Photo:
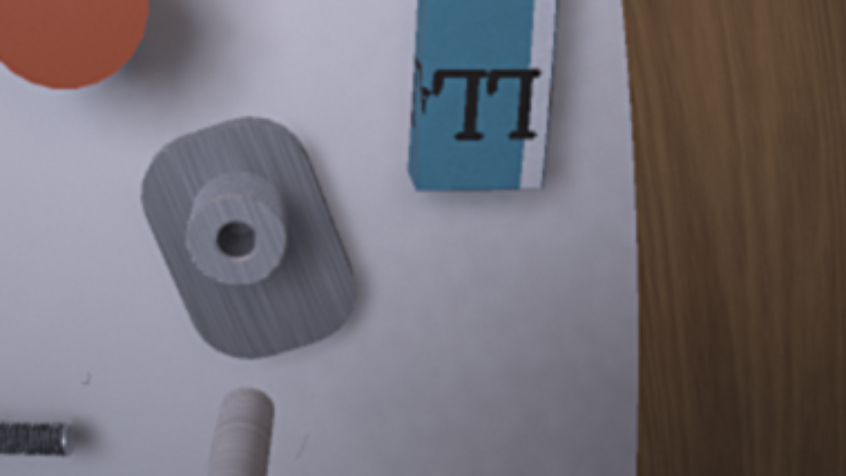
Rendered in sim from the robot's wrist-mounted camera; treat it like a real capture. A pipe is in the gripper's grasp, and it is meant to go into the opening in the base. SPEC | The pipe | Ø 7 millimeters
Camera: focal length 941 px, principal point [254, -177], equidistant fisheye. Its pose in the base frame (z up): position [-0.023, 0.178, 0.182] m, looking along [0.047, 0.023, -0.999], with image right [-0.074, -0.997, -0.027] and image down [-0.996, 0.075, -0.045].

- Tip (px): [247, 409]
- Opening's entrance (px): [236, 241]
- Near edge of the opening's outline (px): [237, 223]
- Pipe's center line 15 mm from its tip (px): [236, 472]
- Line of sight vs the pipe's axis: 31°
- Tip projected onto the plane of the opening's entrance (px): [257, 250]

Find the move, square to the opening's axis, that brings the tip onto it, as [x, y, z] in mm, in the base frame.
[2.2, 3.7, 0.0]

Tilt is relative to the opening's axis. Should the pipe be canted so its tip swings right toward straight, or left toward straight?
Left

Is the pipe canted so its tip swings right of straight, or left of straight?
Right

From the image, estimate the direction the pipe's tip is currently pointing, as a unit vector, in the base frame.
[-0.04, -0.05, -1.00]

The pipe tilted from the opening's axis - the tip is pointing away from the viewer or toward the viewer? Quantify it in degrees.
Away, 2°

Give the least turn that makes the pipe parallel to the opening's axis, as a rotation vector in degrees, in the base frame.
[3, -2, 0]

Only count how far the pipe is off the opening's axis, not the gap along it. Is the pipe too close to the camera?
No.

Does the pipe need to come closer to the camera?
Yes.

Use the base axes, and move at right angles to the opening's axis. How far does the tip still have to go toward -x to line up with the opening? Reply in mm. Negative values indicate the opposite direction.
-2.2
